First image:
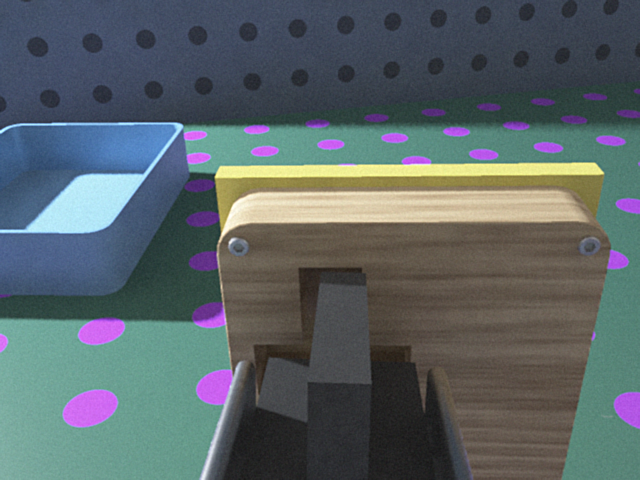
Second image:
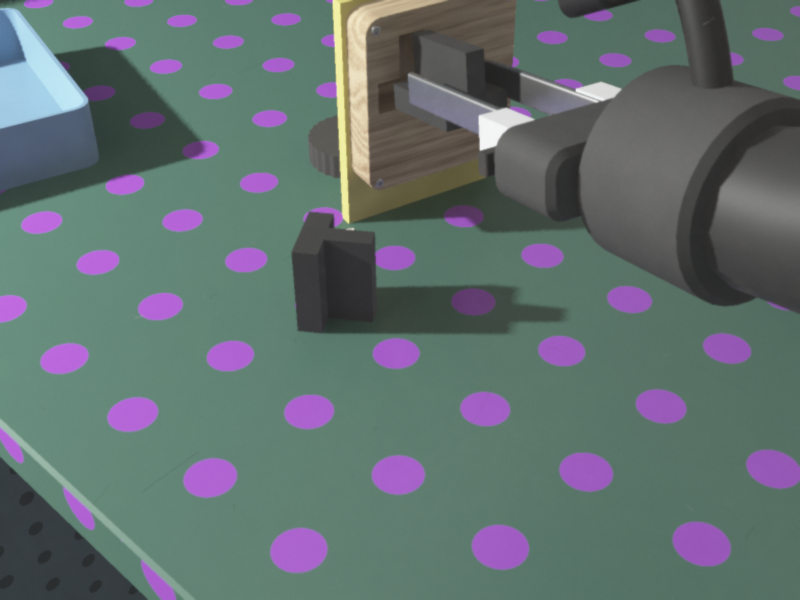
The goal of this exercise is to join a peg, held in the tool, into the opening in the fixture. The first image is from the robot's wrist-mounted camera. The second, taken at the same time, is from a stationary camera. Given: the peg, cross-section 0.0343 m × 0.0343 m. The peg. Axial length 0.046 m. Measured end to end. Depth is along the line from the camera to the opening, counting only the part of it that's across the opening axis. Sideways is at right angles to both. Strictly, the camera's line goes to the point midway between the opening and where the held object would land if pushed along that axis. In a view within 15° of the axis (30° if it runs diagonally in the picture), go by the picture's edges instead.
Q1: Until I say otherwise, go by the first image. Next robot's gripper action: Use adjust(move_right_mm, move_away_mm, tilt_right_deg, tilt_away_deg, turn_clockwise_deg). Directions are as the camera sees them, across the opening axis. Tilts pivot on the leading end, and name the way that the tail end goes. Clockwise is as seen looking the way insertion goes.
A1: adjust(-2.5, 3.3, 0, 10, -2)
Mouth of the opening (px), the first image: [331, 335]
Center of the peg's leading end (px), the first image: [342, 340]
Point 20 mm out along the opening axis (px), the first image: [328, 392]
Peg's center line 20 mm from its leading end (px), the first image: [340, 388]
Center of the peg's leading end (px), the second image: [423, 66]
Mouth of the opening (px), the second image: [412, 69]
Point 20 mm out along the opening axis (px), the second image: [434, 84]
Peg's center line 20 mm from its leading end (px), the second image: [445, 75]
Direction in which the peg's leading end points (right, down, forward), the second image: [-0.51, -0.37, 0.78]
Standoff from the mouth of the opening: 6.0 mm
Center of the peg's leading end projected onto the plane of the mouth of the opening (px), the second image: [416, 62]
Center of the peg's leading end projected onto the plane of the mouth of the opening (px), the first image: [342, 325]
